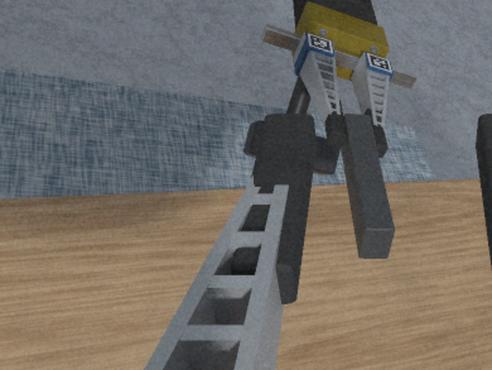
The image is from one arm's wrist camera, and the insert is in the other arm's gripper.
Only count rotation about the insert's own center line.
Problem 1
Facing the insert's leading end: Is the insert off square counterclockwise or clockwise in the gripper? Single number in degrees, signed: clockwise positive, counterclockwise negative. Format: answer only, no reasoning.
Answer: -14
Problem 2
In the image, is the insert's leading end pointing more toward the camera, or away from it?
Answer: toward
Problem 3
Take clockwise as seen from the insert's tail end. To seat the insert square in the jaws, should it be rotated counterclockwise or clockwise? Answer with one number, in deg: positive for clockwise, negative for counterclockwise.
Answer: -14
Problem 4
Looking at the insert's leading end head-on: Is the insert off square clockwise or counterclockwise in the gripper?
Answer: counterclockwise
